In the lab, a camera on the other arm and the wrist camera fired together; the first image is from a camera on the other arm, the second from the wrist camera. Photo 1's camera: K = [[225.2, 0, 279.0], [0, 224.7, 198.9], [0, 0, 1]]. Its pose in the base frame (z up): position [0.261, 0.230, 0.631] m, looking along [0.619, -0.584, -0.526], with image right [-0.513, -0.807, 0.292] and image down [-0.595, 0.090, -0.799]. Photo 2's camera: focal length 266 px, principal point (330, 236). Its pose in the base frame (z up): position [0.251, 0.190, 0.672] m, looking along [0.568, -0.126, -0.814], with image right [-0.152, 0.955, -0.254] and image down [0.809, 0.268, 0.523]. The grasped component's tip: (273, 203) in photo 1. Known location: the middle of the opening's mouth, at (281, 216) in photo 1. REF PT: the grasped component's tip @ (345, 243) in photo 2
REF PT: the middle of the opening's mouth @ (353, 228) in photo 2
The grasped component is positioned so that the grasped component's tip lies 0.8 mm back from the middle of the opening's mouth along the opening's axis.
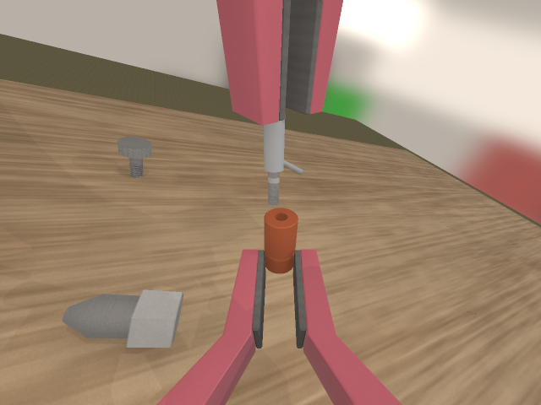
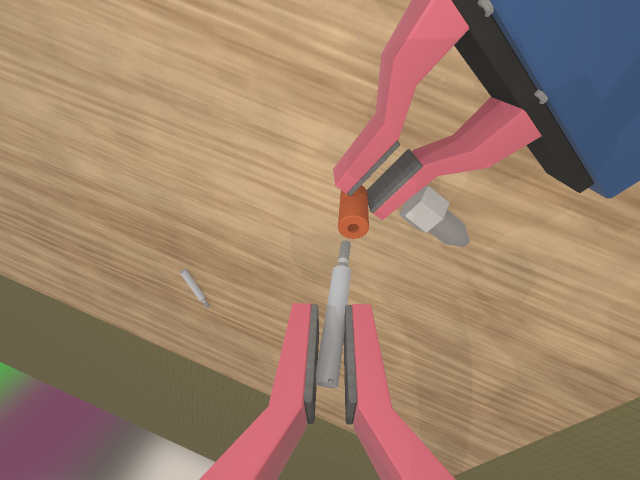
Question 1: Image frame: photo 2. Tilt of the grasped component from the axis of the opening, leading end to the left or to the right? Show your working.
Leading end at (345, 243)
50 mm back along its center line: (326, 380)
If it were straight, that would be at (340, 376)
The difference has a component of 14.5 px to the left
At about 3.65 px/mm, that's 14.5 / 3.65 = 4.0 mm
Its rear end leans asin(4.0 / 50) = 5° that way, so its leading end points to the right
Final answer: Right
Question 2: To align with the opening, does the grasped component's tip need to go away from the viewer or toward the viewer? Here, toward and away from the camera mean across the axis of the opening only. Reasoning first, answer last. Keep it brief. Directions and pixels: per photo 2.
Photo 2: leading end at (345, 243), opening at (353, 228)
Photo 1: leading end at (273, 203), opening at (281, 216)
Let g be the gap along the axis, d the offset away from photo 2's camera, and s the offset to the right in photo 2
s ≈ -2.8 mm
In photo 2 it looks 6.1 mm out along the axis: 0.67 g + 0.74 d + 0.02 s = 6.1
In photo 1 it looks -3.1 mm across the axis (right is positive): -0.69 d - 0.73 s = -3.1
Solving: g = 1.0 mm, d = 7.5 mm
Final answer: Toward
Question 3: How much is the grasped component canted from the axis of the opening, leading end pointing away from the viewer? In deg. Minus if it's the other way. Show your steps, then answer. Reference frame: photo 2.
If it were straight, the grasped component would be seen about 45° from end-on
It's seen about 51° from end-on
Its rear end leans 51 - 45 = 6° away from the viewer, so its leading end points toward the viewer
Final answer: -6
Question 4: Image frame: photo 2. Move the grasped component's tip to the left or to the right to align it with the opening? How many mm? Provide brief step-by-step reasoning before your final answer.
Leading end at (345, 243), opening at (353, 228)
Gap along the axis ≈ 0.8 mm
Pushed straight in, it lands at (345, 241)
Its miss has a component of 7.1 px to the left
Scale that way ≈ 2.55 px/mm
Offset = 7.1 / 2.55 = 2.8 mm
Final answer: 2.8 mm right
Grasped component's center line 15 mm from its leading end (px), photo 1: (273, 164)
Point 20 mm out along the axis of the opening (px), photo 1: (283, 163)
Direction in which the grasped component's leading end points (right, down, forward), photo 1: [-0.02, 0.91, 0.42]
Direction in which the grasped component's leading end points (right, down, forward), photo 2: [0.15, -0.76, 0.64]
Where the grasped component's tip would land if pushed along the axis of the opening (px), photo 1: (273, 204)
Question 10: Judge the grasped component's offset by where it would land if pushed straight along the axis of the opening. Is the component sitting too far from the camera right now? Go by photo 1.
Yes
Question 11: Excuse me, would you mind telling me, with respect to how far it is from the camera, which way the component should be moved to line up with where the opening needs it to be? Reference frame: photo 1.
Nearer the camera
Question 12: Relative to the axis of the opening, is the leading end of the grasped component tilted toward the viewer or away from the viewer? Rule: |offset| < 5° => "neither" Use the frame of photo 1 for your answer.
Toward
